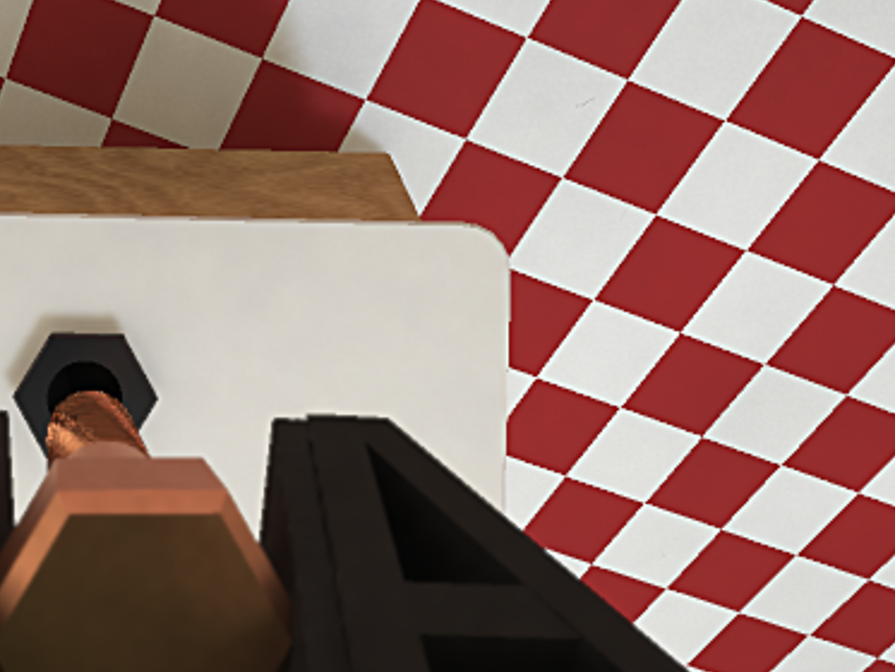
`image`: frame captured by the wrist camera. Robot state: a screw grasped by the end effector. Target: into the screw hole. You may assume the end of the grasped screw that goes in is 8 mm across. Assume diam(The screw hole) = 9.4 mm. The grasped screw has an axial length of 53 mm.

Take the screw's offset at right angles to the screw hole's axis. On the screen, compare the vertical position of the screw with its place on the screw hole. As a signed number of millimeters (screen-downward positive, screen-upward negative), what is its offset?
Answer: -1 mm
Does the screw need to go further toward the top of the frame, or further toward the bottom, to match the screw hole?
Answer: Further toward the bottom
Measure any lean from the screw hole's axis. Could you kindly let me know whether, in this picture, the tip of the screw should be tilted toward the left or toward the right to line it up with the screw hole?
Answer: The tip should be tilted toward the right.
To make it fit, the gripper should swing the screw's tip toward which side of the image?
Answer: Right
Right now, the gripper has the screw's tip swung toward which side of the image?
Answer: Left
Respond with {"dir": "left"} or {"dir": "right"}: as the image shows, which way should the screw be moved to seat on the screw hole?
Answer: {"dir": "left"}
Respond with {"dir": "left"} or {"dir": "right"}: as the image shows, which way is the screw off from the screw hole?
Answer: {"dir": "right"}
